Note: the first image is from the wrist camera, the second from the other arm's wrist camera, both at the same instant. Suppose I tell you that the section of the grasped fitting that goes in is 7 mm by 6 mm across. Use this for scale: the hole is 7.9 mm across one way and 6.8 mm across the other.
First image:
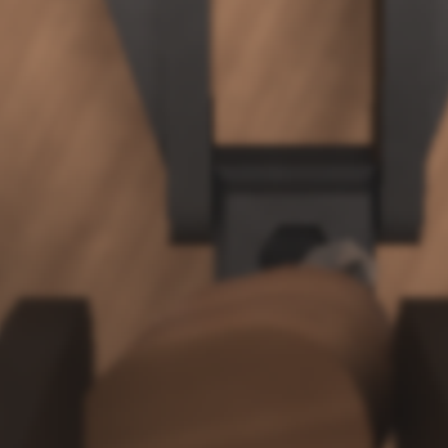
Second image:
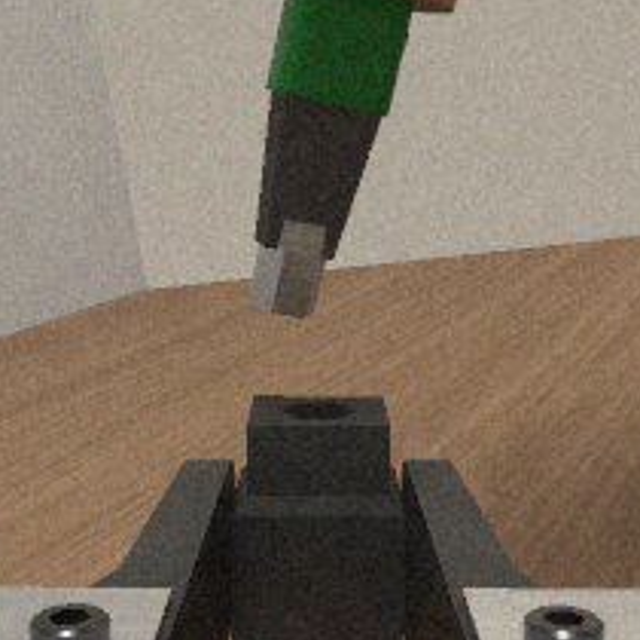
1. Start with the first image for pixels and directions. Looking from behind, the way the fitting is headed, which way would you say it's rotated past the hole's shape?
Counterclockwise.

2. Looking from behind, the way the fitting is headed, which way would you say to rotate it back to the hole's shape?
Clockwise.

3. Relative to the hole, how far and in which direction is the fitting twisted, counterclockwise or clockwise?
It's twisted 17° counterclockwise.

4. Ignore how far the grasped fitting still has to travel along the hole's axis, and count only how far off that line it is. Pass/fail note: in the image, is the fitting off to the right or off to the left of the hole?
Off to the right

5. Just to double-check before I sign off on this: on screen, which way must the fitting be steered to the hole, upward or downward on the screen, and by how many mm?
Downward, 1.0 mm

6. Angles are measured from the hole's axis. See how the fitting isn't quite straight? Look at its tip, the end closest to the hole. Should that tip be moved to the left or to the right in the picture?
Left

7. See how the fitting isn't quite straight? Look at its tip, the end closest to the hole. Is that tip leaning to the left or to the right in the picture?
Right
